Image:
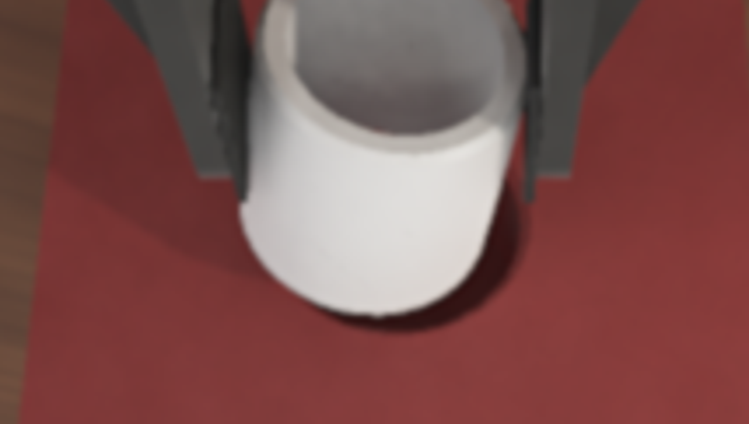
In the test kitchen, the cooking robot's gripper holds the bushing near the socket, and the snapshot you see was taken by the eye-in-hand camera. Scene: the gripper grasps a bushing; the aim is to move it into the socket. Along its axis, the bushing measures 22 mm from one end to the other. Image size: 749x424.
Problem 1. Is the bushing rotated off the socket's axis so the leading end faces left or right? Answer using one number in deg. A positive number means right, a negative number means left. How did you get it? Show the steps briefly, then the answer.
Leading end at (364, 207)
20 mm back along its center line: (393, 62)
If it were straight, that would be at (350, 63)
The difference has a component of 42.3 px right
At about 12.53 px/mm, that's 42.3 / 12.53 = 3.4 mm
Its back end leans asin(3.4 / 20) = 10° that way, so its leading end points left
=> -10
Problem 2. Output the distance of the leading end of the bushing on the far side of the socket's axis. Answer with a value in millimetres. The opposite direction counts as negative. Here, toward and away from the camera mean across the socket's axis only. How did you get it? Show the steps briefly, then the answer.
Leading end at (364, 207), socket at (399, 220)
Gap along the axis ≈ 4.4 mm
Pushed straight in, it lands at (366, 234)
Its miss has a component of 11.8 px closer to the camera
Scale that way ≈ 9.13 px/mm
Offset = 11.8 / 9.13 = 1.3 mm
=> -1.3
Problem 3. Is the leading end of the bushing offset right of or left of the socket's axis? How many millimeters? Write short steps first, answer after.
Leading end at (364, 207), socket at (399, 220)
Gap along the axis ≈ 4.4 mm
Pushed straight in, it lands at (366, 234)
Its miss has a component of 33.8 px left
Scale that way ≈ 10.83 px/mm
Offset = 33.8 / 10.83 = 3.1 mm
=> Left, 3.1 mm
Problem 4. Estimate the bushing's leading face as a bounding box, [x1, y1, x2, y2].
[241, 107, 484, 312]
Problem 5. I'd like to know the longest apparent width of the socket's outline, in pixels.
243 px
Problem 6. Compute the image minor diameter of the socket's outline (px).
204 px
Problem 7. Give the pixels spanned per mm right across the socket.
10.8
